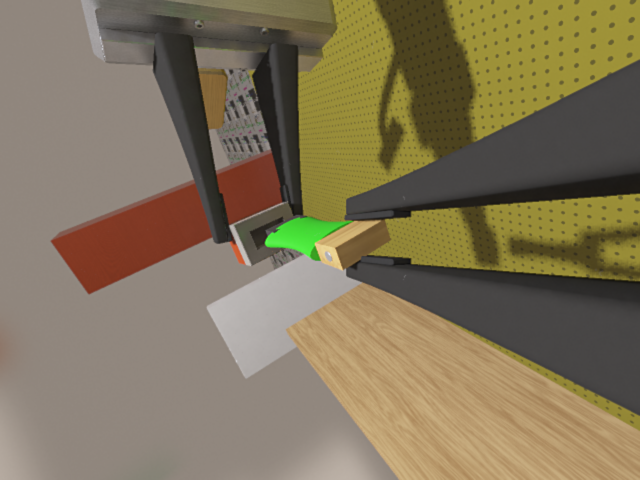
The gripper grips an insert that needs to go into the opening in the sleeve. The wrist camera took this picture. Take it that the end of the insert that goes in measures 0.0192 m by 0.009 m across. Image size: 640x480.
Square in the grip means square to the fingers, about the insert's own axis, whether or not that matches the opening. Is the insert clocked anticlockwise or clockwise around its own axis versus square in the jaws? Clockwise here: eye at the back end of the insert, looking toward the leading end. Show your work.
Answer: Across its leading end, its midline runs from (280, 222) to (286, 237)
Square in the fingers, that would run from (284, 222) to (283, 238)
So it's rolled about 26° anticlockwise
Answer: anticlockwise
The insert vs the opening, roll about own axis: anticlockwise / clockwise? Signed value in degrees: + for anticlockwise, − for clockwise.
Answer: +1
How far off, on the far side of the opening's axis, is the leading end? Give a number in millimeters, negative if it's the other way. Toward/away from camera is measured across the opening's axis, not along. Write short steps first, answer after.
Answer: Leading end at (283, 230), opening at (270, 232)
Gap along the axis ≈ 11.5 mm
Pushed straight in, it lands at (275, 230)
Its miss has a component of 5.1 px further from the camera
Scale that way ≈ 1.7 px/mm
Offset = 5.1 / 1.7 = 3.0 mm
Answer: +3.0
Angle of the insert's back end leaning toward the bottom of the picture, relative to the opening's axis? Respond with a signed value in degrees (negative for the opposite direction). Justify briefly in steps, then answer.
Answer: Leading end at (283, 230)
50 mm back along its center line: (338, 239)
If it were straight, that would be at (334, 227)
The difference has a component of 12.2 px toward the bottom of the picture
At about 2.54 px/mm, that's 12.2 / 2.54 = 4.8 mm
Its back end leans asin(4.8 / 50) = 6° that way, so its leading end points toward the top of the picture
Answer: +6
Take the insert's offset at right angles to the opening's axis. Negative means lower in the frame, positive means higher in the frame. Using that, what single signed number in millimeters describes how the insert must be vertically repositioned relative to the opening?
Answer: -1.1 mm
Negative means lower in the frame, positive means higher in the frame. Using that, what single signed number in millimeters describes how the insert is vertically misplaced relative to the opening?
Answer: +1.1 mm
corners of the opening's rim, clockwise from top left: (249, 231), (282, 216), (290, 234), (257, 249)
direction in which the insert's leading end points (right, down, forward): [-0.52, -0.09, 0.85]
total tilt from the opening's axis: 6°
